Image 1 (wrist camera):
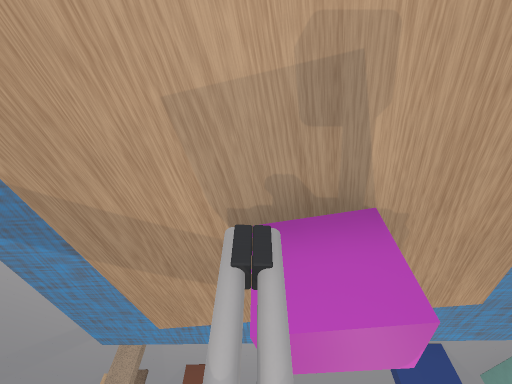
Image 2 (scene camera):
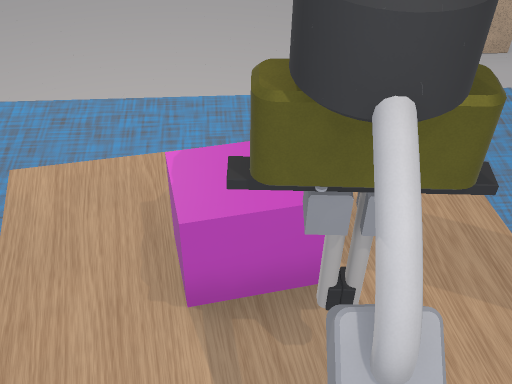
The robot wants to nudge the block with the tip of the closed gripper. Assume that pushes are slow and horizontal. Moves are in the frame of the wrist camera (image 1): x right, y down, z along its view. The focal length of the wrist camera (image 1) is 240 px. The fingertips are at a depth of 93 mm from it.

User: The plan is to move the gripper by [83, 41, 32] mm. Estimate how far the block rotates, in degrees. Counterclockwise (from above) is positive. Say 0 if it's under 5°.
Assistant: -19

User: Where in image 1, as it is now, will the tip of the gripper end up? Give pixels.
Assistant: [413, 305]

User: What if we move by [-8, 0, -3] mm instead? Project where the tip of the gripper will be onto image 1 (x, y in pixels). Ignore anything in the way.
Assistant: [231, 239]

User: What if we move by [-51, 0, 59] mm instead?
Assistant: [173, 219]
